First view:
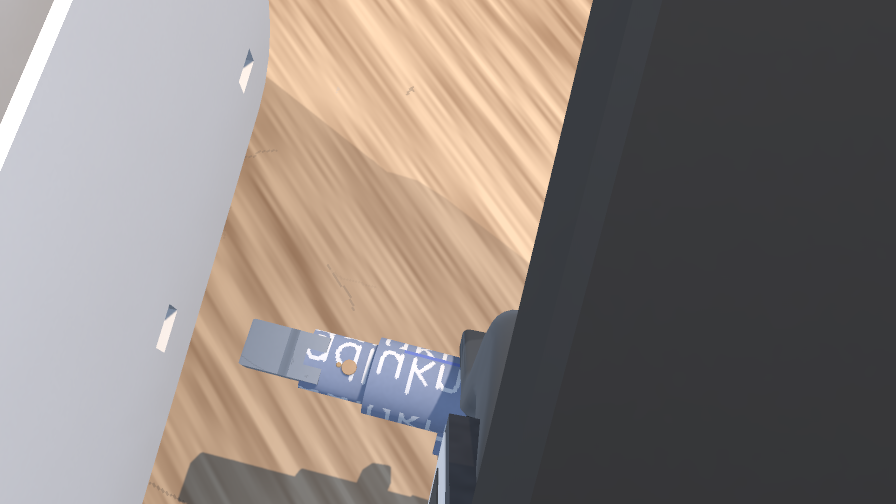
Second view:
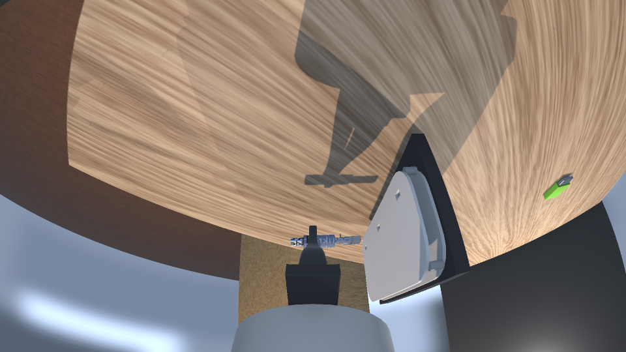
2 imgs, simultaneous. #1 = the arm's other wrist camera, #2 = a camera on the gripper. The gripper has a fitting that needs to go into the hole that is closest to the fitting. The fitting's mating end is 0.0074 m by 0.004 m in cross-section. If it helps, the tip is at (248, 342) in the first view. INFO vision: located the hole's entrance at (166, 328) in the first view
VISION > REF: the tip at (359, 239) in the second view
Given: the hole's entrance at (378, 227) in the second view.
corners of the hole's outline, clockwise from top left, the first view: (169, 303), (177, 310), (164, 352), (155, 347)
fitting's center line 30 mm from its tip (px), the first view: (430, 390)
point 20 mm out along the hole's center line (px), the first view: (280, 348)
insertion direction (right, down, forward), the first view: [-0.98, -0.17, 0.00]
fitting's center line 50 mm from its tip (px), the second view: (294, 242)
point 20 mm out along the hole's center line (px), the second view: (354, 229)
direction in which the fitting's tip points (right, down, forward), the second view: [1.00, 0.00, 0.09]
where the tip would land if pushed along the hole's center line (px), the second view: (380, 237)
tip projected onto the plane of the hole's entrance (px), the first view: (144, 324)
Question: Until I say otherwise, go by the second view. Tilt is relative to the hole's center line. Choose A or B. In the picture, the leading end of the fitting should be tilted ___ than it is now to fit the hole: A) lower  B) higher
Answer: B
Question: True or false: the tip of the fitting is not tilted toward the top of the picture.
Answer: True
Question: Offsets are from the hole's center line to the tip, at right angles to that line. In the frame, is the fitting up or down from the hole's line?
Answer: It's down from the line in the frame.
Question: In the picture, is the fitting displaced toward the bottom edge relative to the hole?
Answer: Yes
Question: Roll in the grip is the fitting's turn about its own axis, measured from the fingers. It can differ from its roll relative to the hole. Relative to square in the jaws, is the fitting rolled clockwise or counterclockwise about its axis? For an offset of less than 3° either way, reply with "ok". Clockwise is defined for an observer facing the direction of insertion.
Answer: clockwise
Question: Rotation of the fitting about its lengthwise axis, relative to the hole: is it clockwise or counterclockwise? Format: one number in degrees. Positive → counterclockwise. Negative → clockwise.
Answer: 3
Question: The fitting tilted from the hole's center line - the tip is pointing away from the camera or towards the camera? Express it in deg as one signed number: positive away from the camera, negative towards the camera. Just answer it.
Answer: 4
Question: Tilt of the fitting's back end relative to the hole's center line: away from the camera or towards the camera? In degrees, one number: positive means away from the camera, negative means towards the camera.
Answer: -4
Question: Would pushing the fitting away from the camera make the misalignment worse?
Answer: No
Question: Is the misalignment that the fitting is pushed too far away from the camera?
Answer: No
